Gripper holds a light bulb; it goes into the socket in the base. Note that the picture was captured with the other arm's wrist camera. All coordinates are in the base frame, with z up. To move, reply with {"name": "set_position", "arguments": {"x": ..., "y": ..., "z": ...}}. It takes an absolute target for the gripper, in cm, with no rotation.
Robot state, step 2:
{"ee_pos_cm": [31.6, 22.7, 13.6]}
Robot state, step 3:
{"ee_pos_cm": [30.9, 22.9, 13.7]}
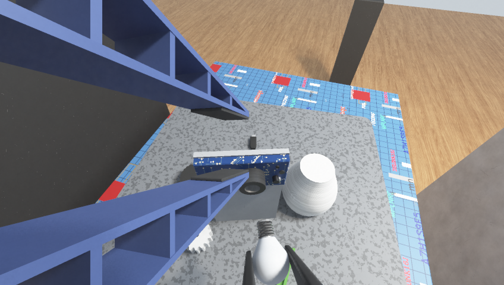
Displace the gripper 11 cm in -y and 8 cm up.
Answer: {"name": "set_position", "arguments": {"x": 30.9, "y": 11.9, "z": 21.7}}
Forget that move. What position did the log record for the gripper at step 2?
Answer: [31.6, 22.7, 13.6]
